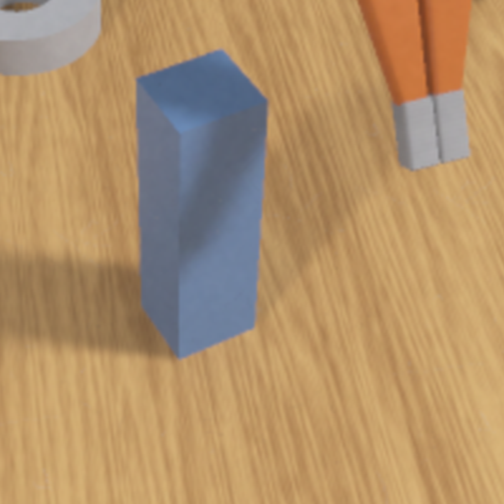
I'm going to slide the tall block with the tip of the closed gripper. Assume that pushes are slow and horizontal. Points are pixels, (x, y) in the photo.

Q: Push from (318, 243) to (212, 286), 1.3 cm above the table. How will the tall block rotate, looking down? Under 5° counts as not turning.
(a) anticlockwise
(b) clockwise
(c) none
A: c
